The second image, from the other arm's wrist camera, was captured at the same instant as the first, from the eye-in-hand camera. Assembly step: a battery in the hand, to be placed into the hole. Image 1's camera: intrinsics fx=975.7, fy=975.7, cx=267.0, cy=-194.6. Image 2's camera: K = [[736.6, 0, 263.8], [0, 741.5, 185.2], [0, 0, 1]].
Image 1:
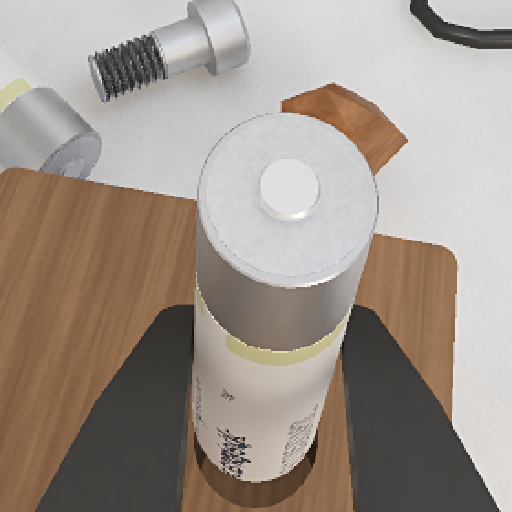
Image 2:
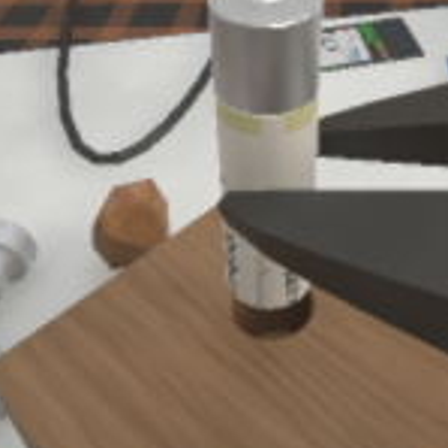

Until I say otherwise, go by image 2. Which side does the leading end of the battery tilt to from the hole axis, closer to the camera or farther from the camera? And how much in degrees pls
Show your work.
Leading end at (268, 276)
50 mm back along its center line: (266, 77)
If it were straight, that would be at (246, 81)
The difference has a component of 2.1 px farther from the camera
At about 3.27 px/mm, that's 2.1 / 3.27 = 0.6 mm
Its tail end leans asin(0.6 / 50) = 1° that way, so its leading end points closer to the camera
Final answer: 1° closer
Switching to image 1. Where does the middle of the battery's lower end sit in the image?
(255, 408)
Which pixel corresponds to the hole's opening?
(255, 433)
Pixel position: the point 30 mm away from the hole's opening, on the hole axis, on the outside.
(255, 349)
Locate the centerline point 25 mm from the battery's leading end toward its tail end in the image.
(265, 342)
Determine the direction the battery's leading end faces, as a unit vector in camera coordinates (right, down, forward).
[-0.06, 0.74, 0.66]
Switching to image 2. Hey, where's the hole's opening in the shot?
(272, 305)
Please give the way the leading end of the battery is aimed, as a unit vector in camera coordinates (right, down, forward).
[0.01, 0.76, 0.65]
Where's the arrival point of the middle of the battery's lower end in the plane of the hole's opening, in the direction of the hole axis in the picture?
(272, 305)
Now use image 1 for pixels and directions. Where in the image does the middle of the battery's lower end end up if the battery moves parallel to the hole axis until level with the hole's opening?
(255, 433)
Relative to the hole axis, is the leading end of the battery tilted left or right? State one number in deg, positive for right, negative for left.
-3
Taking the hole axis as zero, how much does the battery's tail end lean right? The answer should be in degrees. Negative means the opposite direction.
3
